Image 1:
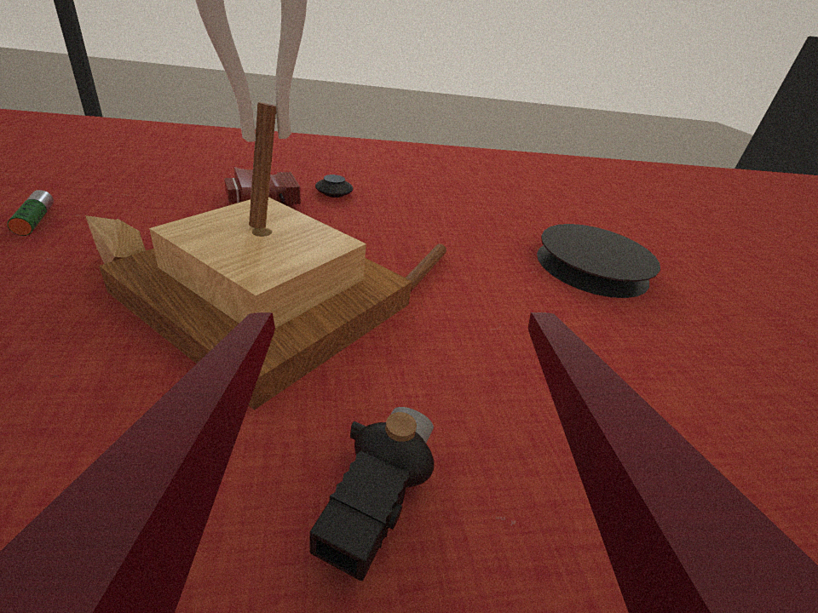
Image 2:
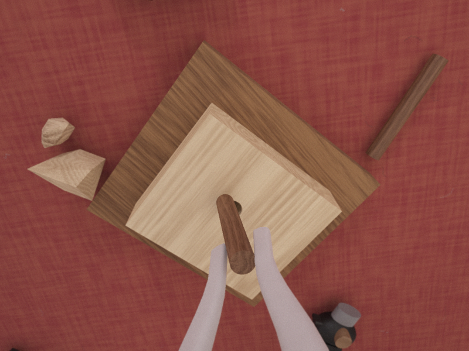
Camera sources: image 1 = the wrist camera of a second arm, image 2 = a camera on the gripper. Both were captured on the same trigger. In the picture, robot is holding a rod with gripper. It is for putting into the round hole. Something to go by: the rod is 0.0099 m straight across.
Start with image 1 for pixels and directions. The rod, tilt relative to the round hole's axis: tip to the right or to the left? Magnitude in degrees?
Left, 8.0 degrees
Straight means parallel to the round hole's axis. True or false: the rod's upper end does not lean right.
false
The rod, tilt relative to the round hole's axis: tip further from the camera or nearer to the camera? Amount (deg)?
Nearer, 7.9 degrees
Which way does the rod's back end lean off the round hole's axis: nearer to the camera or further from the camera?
Further
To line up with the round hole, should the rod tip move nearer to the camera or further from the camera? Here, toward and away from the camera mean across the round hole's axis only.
Nearer
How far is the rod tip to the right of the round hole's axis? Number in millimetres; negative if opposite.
-2.4
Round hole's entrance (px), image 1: [261, 231]
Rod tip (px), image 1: [257, 225]
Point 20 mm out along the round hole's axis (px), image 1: [259, 200]
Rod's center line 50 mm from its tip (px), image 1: [264, 140]
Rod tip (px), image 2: [225, 202]
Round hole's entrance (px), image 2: [231, 209]
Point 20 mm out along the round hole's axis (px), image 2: [232, 228]
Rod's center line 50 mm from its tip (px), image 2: [236, 240]
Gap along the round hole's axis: 1.1 mm
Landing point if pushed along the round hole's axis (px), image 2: [225, 201]
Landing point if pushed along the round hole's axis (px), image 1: [257, 227]
